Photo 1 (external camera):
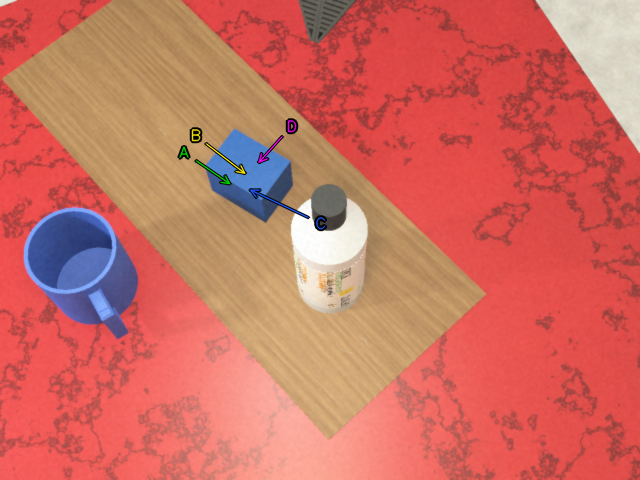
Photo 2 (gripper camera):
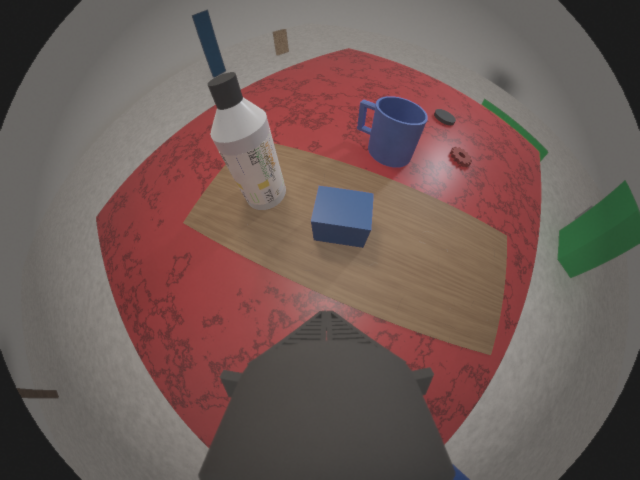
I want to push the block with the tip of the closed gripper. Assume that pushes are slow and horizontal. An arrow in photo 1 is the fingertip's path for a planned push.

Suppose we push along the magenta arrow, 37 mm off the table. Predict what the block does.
It slides along with almost no turn.
